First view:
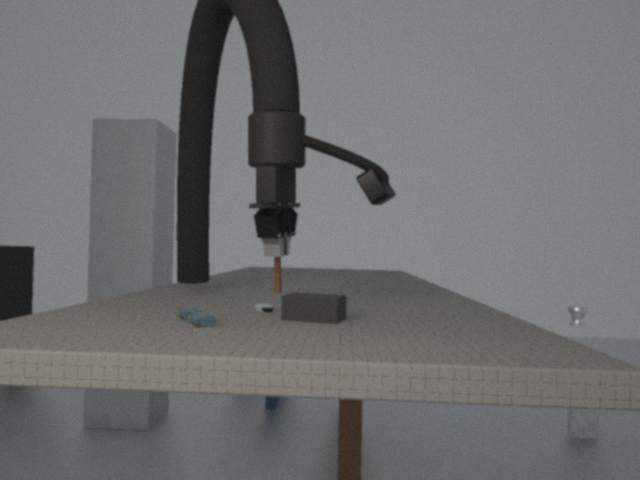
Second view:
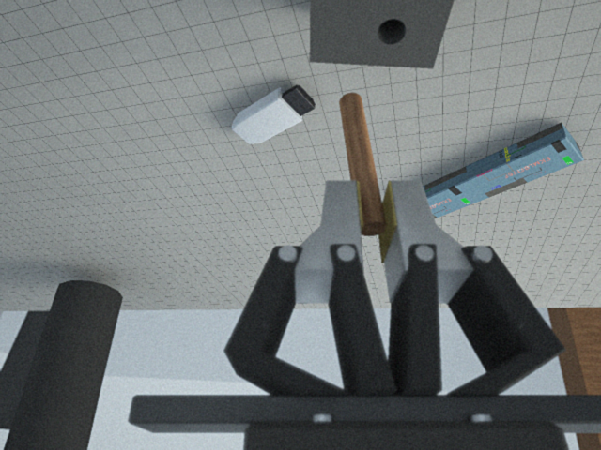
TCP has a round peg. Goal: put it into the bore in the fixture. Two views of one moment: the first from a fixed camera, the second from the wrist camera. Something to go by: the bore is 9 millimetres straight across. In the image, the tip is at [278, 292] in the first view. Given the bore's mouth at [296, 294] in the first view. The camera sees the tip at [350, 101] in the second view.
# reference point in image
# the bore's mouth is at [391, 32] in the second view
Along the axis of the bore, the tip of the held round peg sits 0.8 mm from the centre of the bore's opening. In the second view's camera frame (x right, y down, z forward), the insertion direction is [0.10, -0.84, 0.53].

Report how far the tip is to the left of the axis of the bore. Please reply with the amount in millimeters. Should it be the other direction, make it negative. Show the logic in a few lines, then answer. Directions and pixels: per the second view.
Tip at [350, 101], bore at [391, 32]
Gap along the axis ≈ 0.8 mm
Pushed straight in, it lands at [350, 100]
Its miss has a component of 39.9 px left
Scale that way ≈ 2.89 px/mm
Offset = 39.9 / 2.89 = 13.8 mm
Final answer: 13.8
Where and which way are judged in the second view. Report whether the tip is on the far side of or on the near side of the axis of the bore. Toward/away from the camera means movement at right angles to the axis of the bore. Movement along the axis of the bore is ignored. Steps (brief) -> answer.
The second view: tip at [350, 101], bore at [391, 32]
The first view: tip at [278, 292], bore at [296, 294]
Let g be the gap along the axis, d the offset away from the second view's camera, and s the offset to the right in the second view
s ≈ -13.8 mm
In the second view it looks 22.2 mm out along the axis: 0.55 g + 0.83 d + 0.07 s = 22.2
In the first view it looks 2.8 mm out along the axis: 0.99 g + 0.02 d - 0.1 s = 2.8
Solving: g = 0.9 mm, d = 27.3 mm
Final answer: Far side
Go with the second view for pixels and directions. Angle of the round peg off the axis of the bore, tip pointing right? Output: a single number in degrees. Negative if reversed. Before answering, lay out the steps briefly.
Tip at [350, 101]
50 mm back along its center line: [369, 209]
If it were straight, that would be at [345, 210]
The difference has a component of 23.8 px right
At about 3.19 px/mm, that's 23.8 / 3.19 = 7.5 mm
Its tail end leans asin(7.5 / 50) = 9° that way, so its tip points left
Final answer: -9
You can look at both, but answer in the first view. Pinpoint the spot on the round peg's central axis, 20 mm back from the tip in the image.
[277, 276]
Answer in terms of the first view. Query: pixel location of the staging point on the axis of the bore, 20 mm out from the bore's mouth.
[296, 278]
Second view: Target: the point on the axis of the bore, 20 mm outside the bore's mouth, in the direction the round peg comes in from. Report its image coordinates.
[392, 72]
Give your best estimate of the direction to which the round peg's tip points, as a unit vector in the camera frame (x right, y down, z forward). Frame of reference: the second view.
[-0.05, -0.84, 0.54]
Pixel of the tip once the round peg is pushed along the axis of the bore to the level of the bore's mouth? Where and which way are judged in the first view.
[278, 292]
